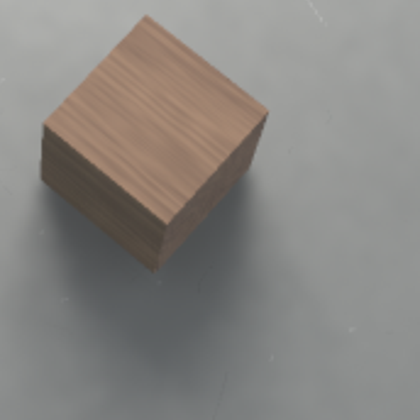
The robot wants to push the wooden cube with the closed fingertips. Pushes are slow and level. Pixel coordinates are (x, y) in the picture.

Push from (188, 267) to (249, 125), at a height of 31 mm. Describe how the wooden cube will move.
It slides, and turns counterclockwise by about 15° (seen from above).
